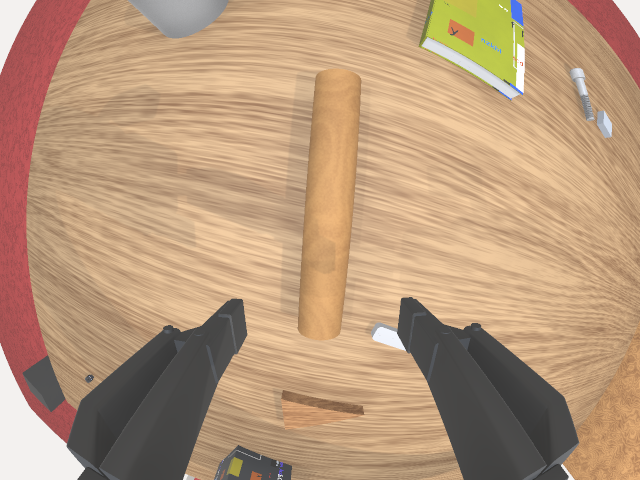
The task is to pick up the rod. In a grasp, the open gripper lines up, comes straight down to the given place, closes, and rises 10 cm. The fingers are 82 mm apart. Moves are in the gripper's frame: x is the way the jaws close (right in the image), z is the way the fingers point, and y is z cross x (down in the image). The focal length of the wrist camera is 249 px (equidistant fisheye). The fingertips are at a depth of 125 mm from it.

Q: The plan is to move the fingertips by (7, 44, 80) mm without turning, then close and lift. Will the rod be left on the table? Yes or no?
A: No
